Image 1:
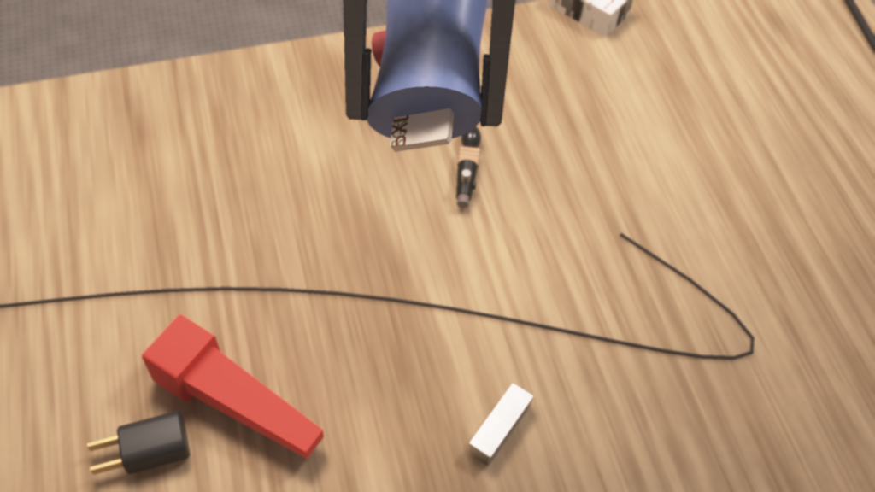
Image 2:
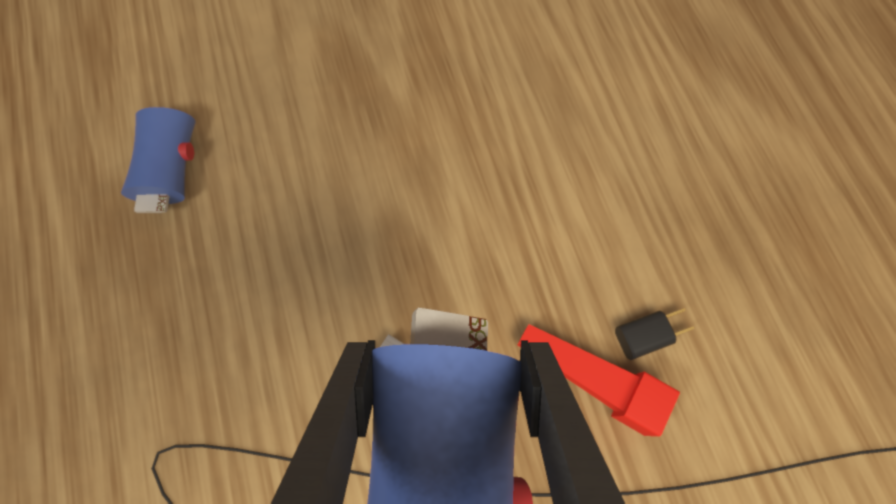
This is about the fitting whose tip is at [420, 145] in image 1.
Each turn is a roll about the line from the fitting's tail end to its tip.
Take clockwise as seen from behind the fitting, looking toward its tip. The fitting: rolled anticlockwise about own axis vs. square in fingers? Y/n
No

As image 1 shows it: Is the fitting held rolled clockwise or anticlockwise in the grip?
Anticlockwise

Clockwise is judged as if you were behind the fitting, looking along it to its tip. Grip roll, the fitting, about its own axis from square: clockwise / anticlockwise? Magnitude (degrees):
Clockwise, 22.6°

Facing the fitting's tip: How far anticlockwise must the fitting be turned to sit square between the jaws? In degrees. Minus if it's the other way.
-22.6
